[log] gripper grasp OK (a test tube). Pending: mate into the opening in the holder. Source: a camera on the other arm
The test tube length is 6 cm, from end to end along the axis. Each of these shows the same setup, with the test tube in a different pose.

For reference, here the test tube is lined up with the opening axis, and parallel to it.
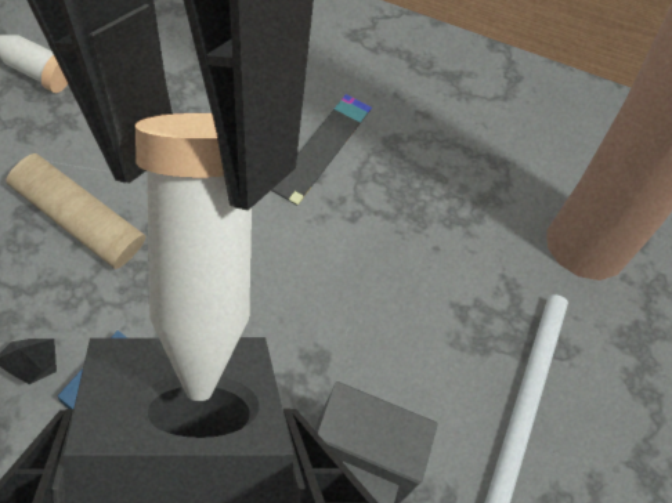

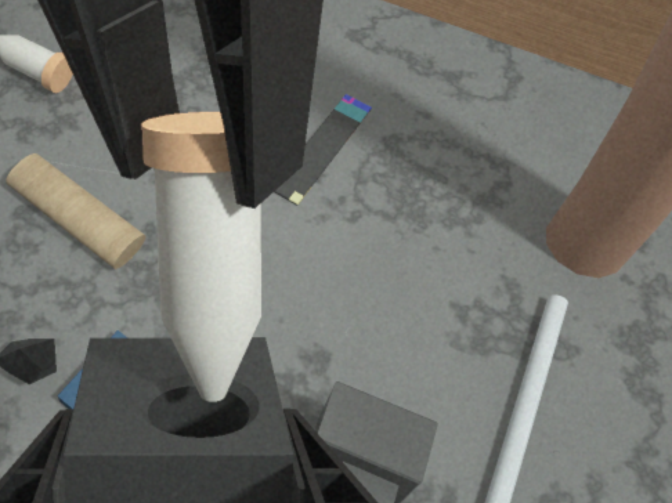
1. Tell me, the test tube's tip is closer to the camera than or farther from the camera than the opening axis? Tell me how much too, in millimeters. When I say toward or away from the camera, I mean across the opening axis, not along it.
closer, 1 mm

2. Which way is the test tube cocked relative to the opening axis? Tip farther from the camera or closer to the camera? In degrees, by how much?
closer, 1.4°

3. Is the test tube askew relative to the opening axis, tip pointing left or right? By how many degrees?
right, 1.8°

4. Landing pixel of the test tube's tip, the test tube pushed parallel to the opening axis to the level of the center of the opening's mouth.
(212,406)

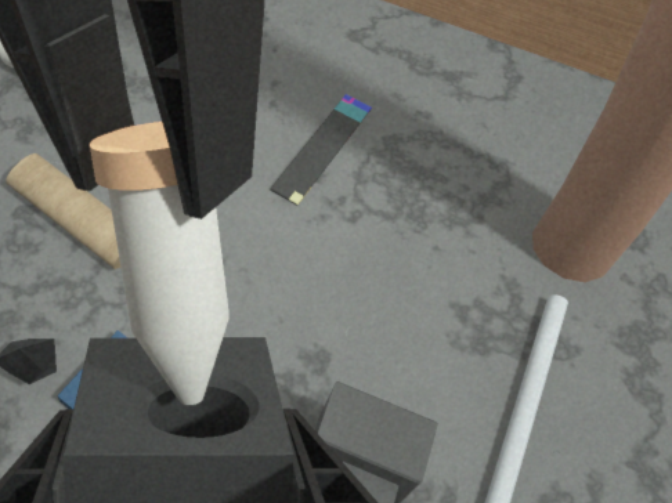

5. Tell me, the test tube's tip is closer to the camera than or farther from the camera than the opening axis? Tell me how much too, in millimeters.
farther, 1 mm

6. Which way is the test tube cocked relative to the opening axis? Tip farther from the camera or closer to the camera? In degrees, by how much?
farther, 0.8°

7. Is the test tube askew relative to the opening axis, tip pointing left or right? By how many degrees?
right, 7.3°

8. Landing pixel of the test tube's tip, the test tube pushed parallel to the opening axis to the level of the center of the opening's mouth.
(191,400)

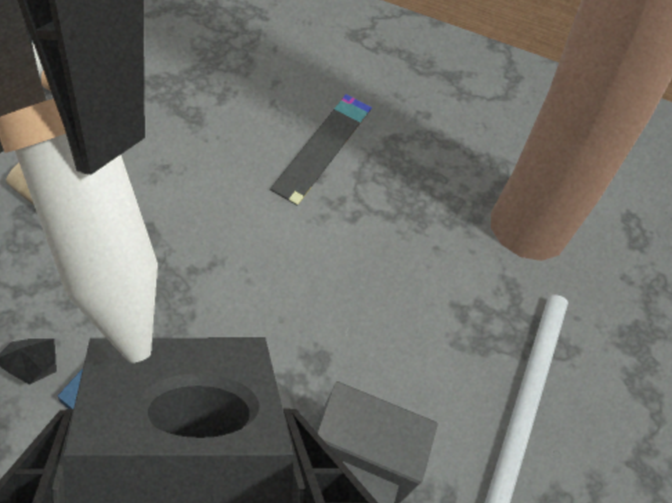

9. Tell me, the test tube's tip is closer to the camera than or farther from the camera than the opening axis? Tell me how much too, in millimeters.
farther, 6 mm

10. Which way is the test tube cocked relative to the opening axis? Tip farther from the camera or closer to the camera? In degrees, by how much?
closer, 8.6°

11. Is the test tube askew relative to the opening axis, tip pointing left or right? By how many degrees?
right, 17.8°

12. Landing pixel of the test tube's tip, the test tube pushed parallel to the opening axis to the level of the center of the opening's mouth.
(140,389)

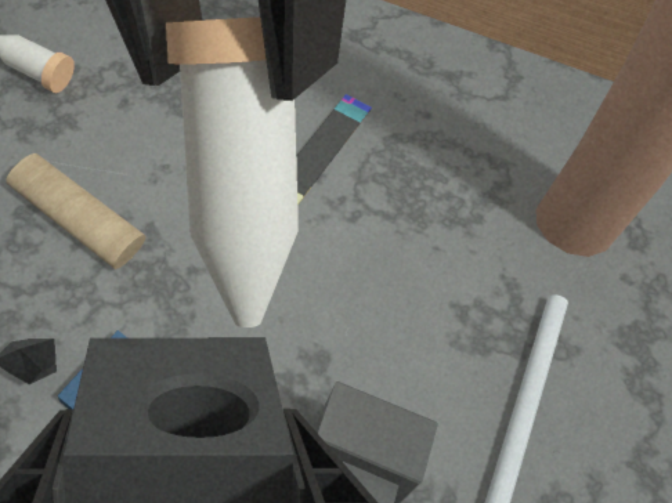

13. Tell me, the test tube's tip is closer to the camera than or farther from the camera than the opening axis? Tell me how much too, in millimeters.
closer, 7 mm

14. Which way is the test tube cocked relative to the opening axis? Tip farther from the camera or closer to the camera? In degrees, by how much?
closer, 3.9°

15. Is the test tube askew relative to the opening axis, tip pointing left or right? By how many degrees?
right, 3.5°

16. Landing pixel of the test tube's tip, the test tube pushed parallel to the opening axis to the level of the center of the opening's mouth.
(245,423)

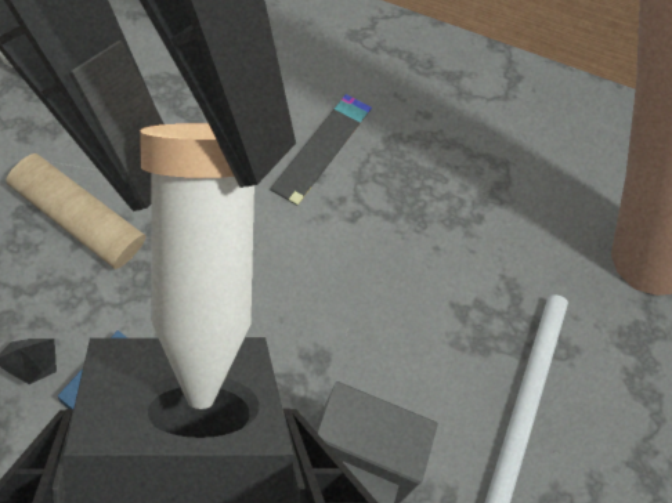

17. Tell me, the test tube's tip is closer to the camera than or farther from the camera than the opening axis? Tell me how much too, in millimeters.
0 mm

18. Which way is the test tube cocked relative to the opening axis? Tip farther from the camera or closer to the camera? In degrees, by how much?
closer, 4.3°

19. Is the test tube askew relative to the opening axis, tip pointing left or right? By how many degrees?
left, 0.3°

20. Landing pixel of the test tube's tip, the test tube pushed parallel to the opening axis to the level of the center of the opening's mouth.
(200,404)

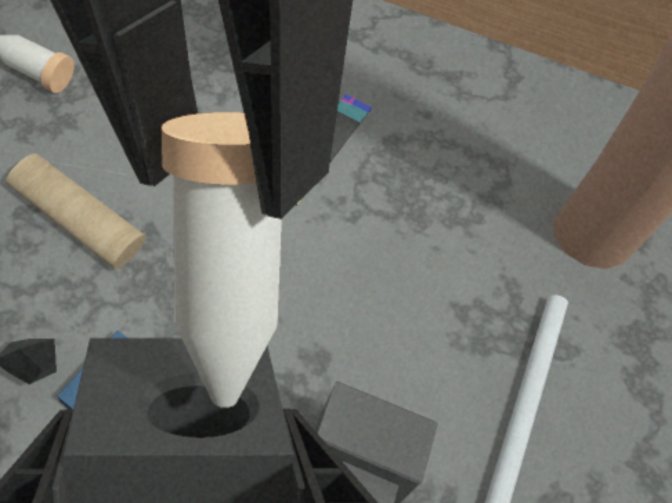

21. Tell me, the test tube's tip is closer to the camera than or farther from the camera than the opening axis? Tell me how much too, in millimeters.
closer, 3 mm

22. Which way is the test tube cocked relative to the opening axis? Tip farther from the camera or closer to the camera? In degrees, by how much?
farther, 2.3°

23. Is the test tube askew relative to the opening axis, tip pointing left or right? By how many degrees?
left, 0.1°

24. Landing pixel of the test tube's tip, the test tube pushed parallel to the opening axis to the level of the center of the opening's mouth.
(224,412)

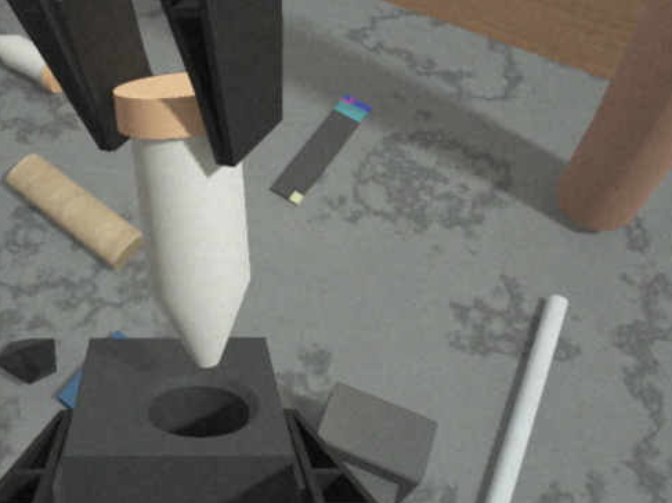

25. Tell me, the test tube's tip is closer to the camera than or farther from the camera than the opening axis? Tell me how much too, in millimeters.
closer, 1 mm

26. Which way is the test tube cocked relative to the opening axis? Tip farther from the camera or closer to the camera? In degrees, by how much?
farther, 1.9°

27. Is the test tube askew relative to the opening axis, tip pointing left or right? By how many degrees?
right, 5.3°

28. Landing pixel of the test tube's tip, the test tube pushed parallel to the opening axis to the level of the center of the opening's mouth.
(206,406)
